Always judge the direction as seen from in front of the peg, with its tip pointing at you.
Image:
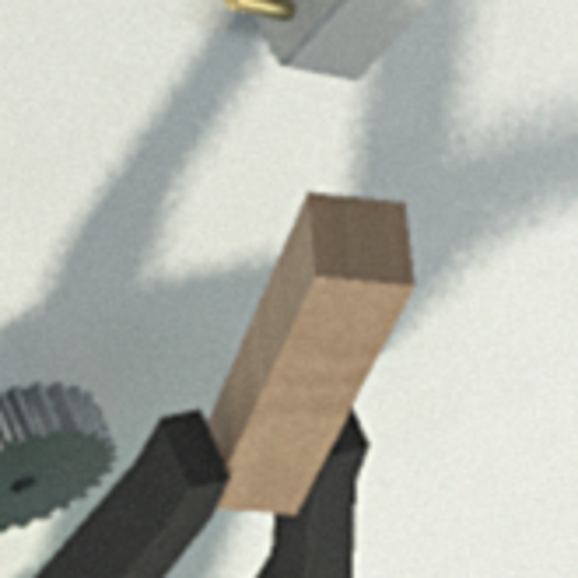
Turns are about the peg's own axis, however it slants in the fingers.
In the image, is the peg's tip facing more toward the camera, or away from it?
toward

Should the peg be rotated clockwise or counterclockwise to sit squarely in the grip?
counterclockwise
